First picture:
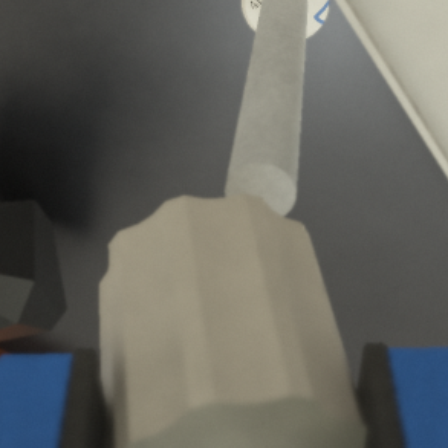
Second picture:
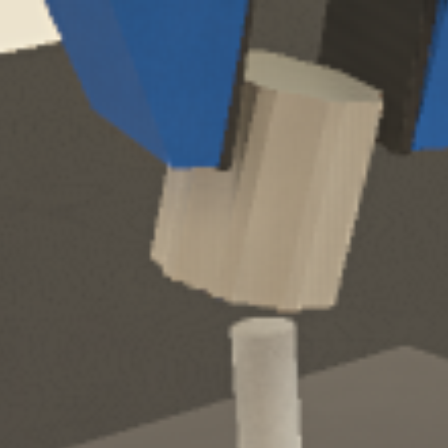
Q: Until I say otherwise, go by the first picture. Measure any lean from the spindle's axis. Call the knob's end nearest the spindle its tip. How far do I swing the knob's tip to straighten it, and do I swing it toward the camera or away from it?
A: 6°, away from the camera

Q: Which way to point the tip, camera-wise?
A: Away from the camera.

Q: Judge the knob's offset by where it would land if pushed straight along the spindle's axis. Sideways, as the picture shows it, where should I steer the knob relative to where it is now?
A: Further right

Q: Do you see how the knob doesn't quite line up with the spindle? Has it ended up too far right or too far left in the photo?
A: It's ended up too far left.

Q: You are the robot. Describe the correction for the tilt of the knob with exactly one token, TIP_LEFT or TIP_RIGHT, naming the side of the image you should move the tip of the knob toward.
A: TIP_RIGHT

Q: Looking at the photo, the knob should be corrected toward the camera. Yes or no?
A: Yes
